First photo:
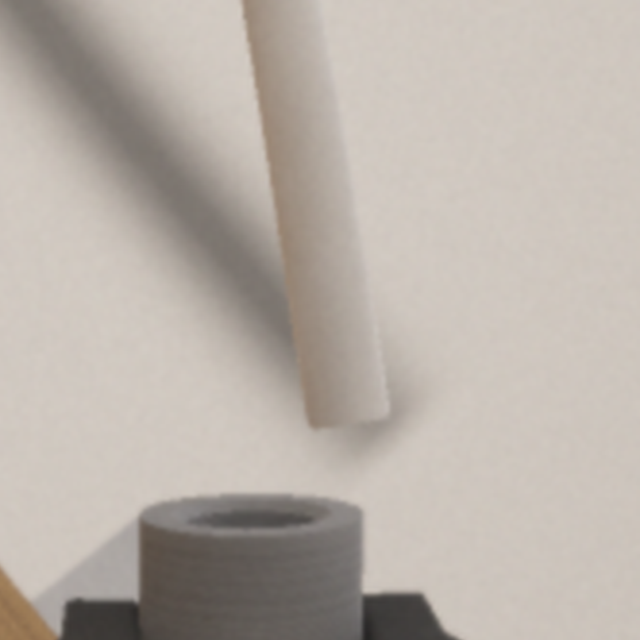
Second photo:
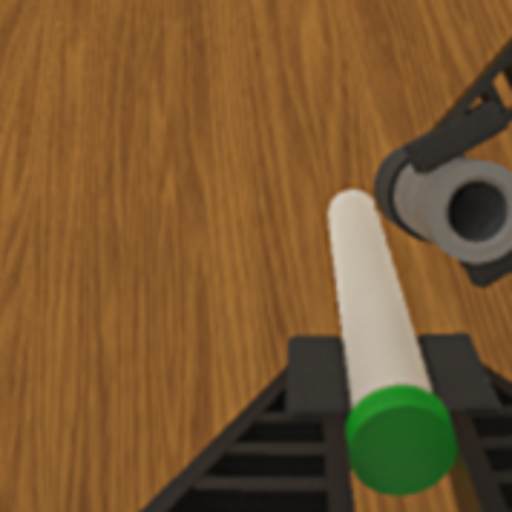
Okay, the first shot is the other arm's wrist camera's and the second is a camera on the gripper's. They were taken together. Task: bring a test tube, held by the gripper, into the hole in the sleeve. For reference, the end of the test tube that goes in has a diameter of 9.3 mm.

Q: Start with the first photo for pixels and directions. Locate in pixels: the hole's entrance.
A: (251, 513)
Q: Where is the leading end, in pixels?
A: (349, 423)
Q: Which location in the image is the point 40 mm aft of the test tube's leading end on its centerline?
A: (293, 75)
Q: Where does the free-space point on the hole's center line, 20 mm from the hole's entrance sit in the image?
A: (250, 299)
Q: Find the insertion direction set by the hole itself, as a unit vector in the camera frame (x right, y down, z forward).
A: [0.01, 0.99, -0.14]
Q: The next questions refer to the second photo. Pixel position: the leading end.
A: (352, 212)
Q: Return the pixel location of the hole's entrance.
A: (478, 212)
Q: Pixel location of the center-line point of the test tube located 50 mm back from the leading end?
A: (371, 305)
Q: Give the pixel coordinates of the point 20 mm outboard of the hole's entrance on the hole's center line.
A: (505, 222)
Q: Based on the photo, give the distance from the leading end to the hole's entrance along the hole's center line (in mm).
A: 5 mm
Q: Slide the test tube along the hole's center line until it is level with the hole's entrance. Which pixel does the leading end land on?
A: (349, 209)
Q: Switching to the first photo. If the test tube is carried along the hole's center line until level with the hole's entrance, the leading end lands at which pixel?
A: (349, 470)
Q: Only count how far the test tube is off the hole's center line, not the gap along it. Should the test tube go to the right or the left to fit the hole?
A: It should go to the left.
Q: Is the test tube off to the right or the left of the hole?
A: It's off to the right.
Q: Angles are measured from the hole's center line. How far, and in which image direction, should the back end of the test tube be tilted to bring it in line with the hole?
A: 8° to the right
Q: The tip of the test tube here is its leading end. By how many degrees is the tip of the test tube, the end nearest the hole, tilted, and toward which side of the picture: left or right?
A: 8° to the right
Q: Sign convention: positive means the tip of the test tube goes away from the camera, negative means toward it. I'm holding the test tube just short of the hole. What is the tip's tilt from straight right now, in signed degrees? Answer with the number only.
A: -6
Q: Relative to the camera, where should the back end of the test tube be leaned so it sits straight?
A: Toward the camera
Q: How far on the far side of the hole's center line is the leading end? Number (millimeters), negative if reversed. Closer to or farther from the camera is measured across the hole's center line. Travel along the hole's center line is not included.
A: +24
